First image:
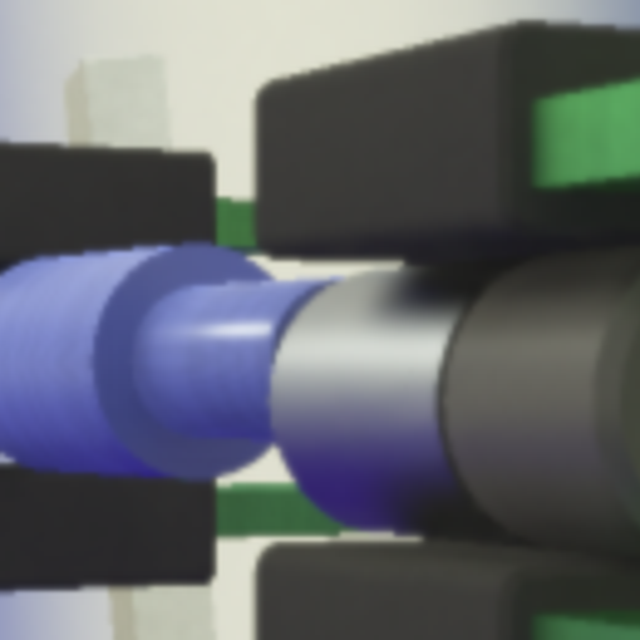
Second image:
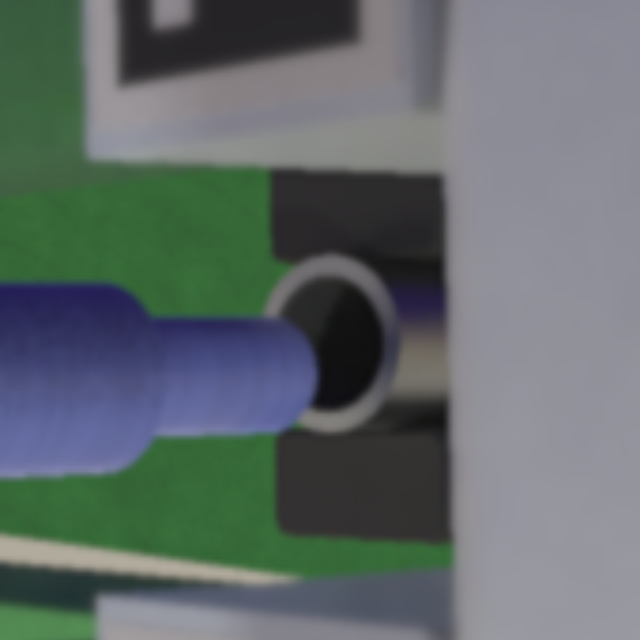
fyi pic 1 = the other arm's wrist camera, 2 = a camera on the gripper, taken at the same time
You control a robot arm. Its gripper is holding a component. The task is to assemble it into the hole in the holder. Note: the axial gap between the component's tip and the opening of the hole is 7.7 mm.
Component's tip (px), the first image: (342, 359)
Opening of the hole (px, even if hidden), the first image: (391, 401)
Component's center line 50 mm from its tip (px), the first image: (31, 365)
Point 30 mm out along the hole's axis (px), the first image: (196, 401)
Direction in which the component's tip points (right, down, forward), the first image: [0.52, 0.01, -0.86]
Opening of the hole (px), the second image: (327, 343)
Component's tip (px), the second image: (273, 373)
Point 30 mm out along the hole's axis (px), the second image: (84, 345)
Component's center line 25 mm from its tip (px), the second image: (54, 378)
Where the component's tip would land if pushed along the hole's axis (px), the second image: (331, 372)
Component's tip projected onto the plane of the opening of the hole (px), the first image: (397, 357)

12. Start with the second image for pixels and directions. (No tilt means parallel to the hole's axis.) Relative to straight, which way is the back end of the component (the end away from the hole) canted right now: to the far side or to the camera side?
Far side

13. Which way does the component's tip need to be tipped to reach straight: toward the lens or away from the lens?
Away from the lens, by 3°.
